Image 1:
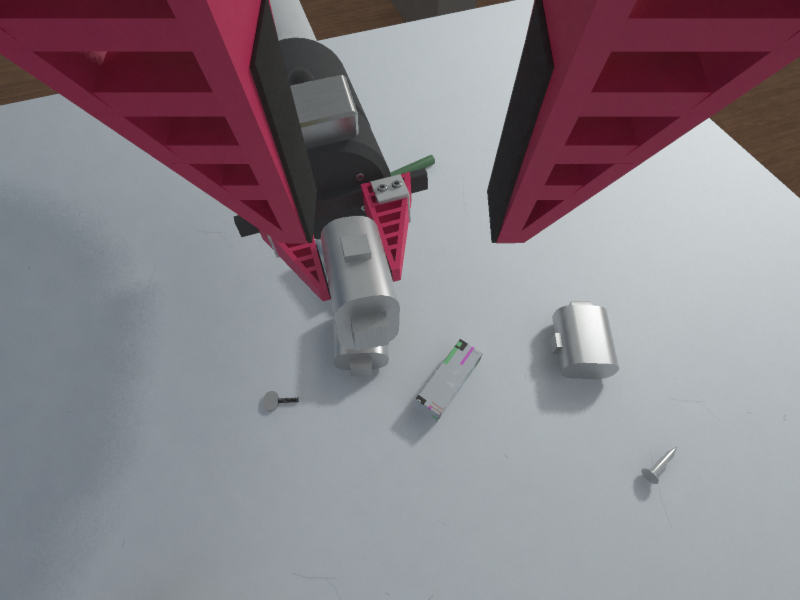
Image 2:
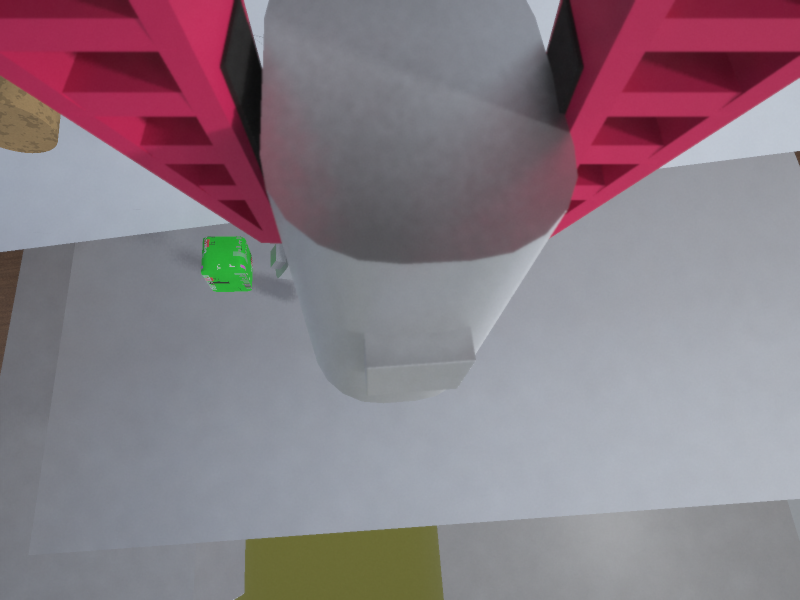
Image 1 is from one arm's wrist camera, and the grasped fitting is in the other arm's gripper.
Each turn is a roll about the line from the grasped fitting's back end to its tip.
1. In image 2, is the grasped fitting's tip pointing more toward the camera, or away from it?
away
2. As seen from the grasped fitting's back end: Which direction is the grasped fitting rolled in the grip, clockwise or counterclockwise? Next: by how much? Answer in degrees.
5° counterclockwise
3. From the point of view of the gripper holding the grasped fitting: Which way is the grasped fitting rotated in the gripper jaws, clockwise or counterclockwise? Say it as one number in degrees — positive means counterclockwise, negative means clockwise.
+5
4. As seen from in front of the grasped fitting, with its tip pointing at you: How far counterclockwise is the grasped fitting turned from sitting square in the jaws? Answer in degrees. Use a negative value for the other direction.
-5
